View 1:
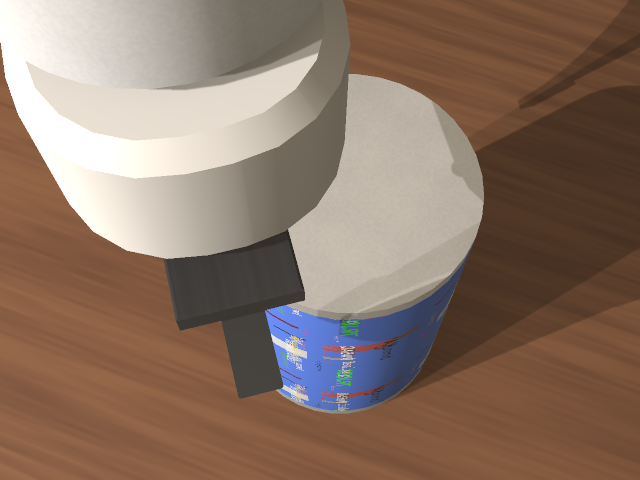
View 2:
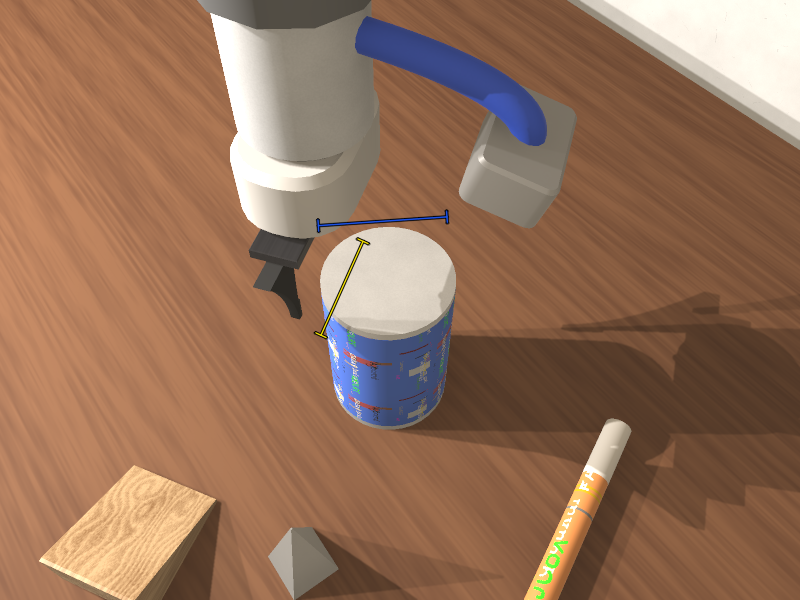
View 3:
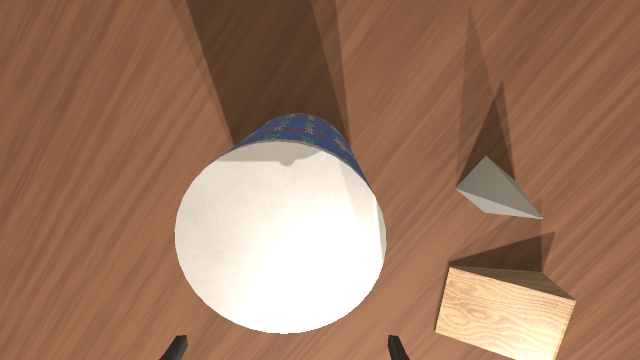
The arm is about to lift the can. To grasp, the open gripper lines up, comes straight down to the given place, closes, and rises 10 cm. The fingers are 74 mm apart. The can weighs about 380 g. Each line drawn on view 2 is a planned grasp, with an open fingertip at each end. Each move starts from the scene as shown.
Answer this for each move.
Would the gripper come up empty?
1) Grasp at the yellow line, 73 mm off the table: Yes
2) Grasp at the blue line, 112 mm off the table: Yes
